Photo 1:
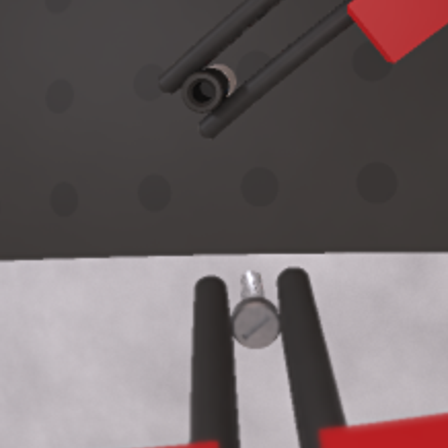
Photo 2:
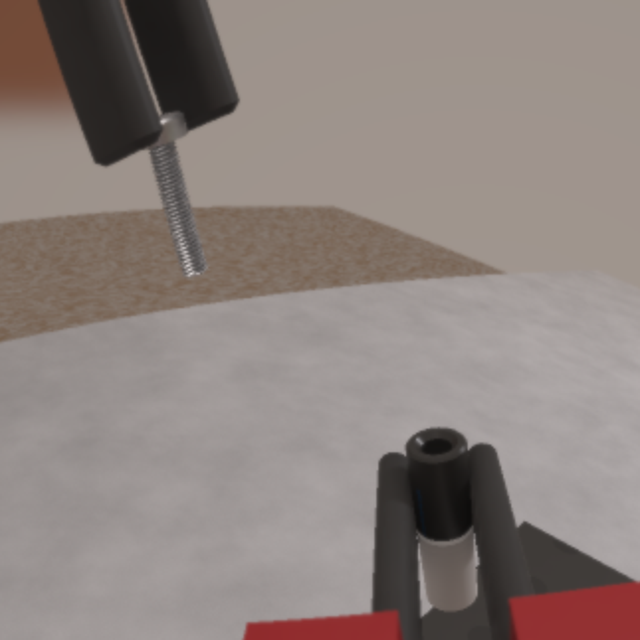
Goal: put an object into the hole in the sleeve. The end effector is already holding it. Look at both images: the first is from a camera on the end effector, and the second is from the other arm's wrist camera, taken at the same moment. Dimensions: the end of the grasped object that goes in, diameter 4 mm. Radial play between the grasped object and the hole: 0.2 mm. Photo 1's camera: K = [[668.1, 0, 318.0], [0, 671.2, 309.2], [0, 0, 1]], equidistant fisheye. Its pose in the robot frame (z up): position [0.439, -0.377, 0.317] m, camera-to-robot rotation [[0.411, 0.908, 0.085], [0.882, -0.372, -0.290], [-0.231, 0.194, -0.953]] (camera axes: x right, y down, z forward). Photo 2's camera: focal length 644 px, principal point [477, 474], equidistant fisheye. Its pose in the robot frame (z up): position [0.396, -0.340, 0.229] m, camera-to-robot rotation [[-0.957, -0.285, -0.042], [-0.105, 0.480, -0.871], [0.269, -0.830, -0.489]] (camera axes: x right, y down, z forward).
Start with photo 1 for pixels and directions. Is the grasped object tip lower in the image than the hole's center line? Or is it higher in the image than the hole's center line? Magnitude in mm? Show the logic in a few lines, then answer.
Leading end at [251, 280], hole at [201, 92]
Gap along the axis ≈ 25.7 mm
Pushed straight in, it lands at [258, 237]
Its miss has a component of 147.0 px toward the bottom of the picture
Scale that way ≈ 4.6 px/mm
Offset = 147.0 / 4.6 = 32.0 mm
Answer: 32.0 mm lower
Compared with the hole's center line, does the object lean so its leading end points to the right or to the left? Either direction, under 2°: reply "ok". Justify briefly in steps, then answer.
Leading end at [251, 280]
20 mm back along its center line: [255, 320]
If it were straight, that would be at [243, 326]
The difference has a component of 12.5 px to the right
At about 6.41 px/mm, that's 12.5 / 6.41 = 2.0 mm
Its tail end leans asin(2.0 / 20) = 6° that way, so its leading end points to the left
Answer: left
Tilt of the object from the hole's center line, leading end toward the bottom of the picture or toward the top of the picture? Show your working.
Leading end at [251, 280]
20 mm back along its center line: [255, 320]
If it were straight, that would be at [243, 326]
The difference has a component of 6.2 px toward the top of the picture
At about 5.88 px/mm, that's 6.2 / 5.88 = 1.1 mm
Its tail end leans asin(1.1 / 20) = 3° that way, so its leading end points toward the bottom of the picture
Answer: down
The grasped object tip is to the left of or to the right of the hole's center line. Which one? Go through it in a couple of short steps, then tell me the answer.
Leading end at [251, 280], hole at [201, 92]
Gap along the axis ≈ 25.7 mm
Pushed straight in, it lands at [258, 237]
Its miss has a component of 52.3 px to the right
Scale that way ≈ 4.67 px/mm
Offset = 52.3 / 4.67 = 11.2 mm
Answer: right
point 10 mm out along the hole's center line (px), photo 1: [194, 97]
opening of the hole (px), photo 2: [436, 442]
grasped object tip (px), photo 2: [195, 271]
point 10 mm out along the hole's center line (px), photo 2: [429, 379]
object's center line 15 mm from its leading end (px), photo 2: [168, 174]
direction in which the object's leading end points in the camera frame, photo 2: [0.06, 0.73, 0.68]
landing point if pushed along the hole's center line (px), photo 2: [234, 423]
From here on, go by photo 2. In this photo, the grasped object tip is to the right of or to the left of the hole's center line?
left
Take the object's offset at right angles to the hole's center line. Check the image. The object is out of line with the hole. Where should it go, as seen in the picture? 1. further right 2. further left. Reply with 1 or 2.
1
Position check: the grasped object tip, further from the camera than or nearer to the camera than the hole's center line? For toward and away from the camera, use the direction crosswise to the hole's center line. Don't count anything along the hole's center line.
further
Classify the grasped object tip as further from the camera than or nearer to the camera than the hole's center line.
further
